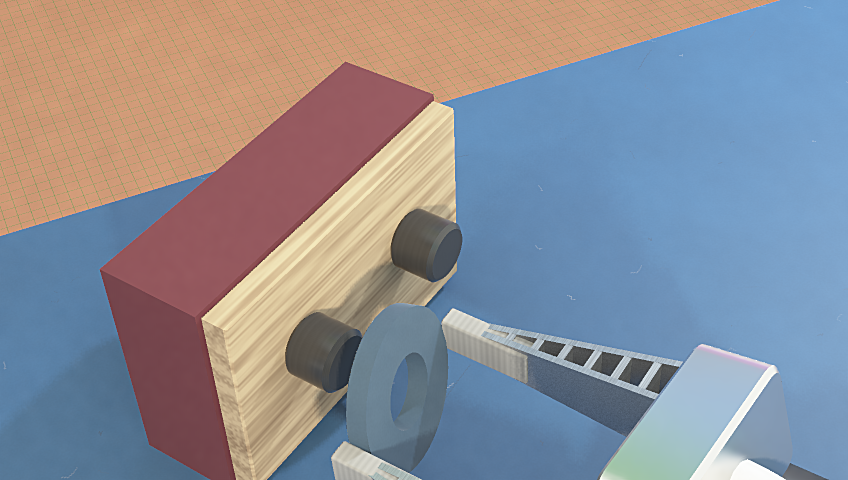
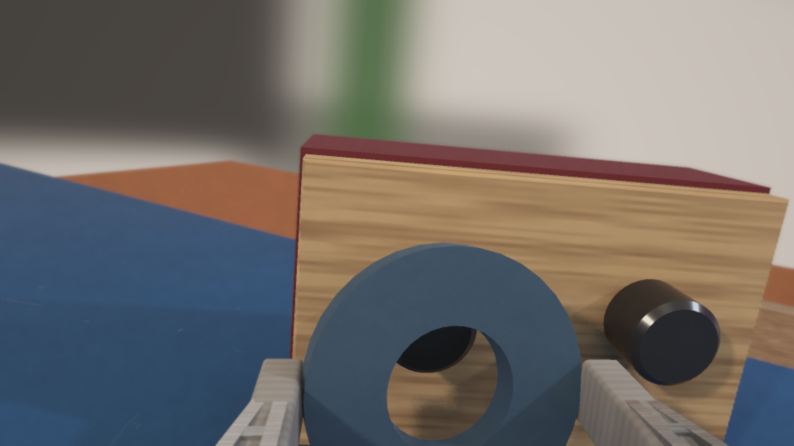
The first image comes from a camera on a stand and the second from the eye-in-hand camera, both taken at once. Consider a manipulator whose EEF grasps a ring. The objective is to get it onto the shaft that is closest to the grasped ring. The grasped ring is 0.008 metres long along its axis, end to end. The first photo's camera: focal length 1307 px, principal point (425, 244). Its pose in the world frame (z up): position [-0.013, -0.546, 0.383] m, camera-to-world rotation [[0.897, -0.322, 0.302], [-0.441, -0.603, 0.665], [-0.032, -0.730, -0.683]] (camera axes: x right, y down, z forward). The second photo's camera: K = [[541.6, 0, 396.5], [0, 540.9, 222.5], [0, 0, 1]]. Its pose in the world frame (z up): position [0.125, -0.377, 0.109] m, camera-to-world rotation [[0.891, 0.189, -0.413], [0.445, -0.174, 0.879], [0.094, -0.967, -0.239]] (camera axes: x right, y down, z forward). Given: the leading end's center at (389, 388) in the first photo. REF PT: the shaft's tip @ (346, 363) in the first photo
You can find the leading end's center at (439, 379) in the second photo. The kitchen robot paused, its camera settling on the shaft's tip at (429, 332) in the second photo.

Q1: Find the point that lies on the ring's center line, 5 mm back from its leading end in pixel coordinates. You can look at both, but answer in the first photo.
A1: (402, 390)
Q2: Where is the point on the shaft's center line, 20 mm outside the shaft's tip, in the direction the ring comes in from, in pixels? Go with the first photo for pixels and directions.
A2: (395, 387)
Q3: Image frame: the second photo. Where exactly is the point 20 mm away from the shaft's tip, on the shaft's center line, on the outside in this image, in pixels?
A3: (441, 375)
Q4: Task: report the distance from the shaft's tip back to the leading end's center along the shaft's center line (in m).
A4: 0.0174
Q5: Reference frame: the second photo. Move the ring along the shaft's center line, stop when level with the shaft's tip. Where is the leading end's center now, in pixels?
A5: (429, 341)
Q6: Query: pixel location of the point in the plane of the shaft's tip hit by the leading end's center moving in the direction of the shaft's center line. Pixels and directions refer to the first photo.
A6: (347, 367)
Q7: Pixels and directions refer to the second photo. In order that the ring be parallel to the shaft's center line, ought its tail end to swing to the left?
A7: yes
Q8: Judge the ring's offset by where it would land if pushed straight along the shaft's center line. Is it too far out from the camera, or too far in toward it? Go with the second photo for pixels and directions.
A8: Too far out from the camera, 2.2 mm.
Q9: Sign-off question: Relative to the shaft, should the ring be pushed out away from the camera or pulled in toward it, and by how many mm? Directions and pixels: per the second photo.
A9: In toward the camera, 2.2 mm
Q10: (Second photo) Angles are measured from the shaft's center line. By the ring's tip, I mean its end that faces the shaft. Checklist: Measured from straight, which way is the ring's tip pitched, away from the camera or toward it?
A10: The tip is pitched 7.9° away from the camera.
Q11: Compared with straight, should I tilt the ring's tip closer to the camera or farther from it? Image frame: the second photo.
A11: Closer to the camera.
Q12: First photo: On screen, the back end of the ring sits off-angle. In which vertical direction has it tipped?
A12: Up
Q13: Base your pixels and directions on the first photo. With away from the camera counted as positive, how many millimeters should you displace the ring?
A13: -1.9 mm
